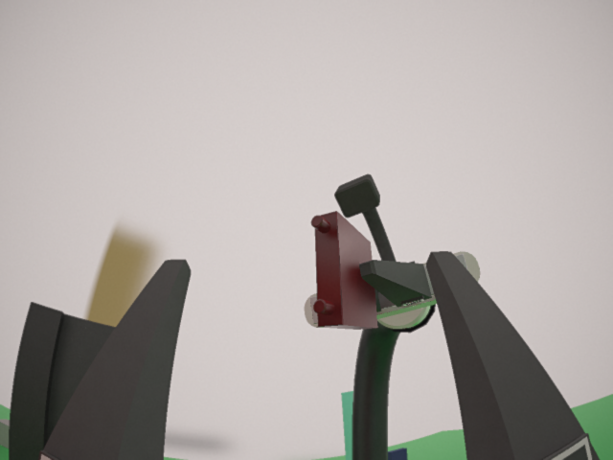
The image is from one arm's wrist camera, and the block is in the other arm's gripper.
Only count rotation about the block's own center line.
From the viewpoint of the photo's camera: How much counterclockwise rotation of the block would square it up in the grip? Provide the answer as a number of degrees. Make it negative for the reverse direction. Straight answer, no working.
6.9
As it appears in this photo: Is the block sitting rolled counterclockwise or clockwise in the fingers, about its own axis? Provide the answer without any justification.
Clockwise
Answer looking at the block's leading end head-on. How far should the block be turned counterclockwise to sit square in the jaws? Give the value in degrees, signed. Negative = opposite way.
6.9
